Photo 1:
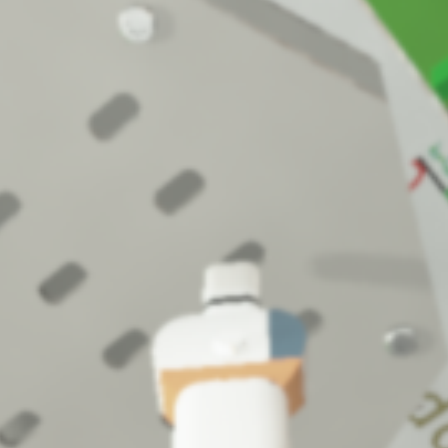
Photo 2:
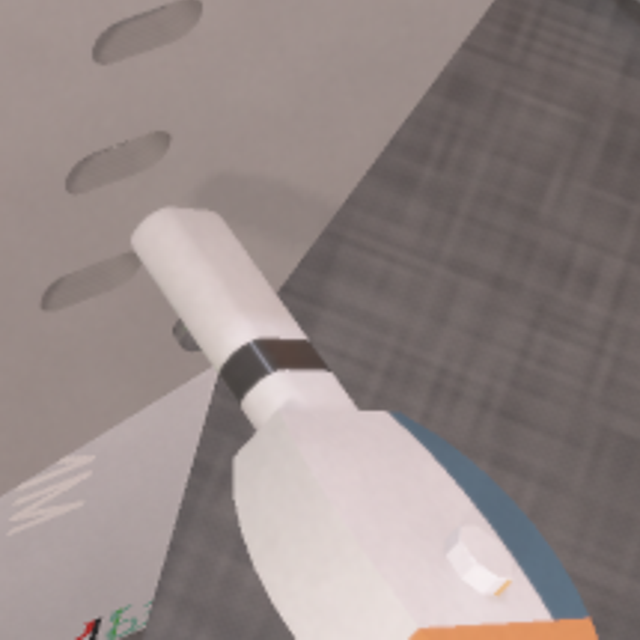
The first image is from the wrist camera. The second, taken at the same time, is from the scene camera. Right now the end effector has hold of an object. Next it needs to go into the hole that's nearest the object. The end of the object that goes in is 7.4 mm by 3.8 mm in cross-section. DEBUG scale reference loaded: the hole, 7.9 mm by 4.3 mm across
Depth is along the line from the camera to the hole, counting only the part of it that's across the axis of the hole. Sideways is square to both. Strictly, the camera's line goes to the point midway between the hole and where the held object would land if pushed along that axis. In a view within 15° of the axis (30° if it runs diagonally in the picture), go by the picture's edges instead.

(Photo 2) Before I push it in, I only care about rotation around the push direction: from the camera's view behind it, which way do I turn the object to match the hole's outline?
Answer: Counterclockwise
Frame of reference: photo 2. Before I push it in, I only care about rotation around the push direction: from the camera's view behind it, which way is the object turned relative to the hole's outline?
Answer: Clockwise
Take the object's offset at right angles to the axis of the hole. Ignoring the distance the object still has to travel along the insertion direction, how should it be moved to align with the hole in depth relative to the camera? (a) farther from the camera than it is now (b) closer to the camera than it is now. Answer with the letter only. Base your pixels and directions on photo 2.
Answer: a
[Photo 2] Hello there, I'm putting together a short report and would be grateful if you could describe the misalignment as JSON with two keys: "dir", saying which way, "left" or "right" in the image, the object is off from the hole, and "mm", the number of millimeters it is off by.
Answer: {"dir": "right", "mm": 0.7}
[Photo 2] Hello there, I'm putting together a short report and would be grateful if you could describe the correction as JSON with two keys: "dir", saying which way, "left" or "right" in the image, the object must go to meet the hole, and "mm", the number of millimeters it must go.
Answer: {"dir": "left", "mm": 0.7}
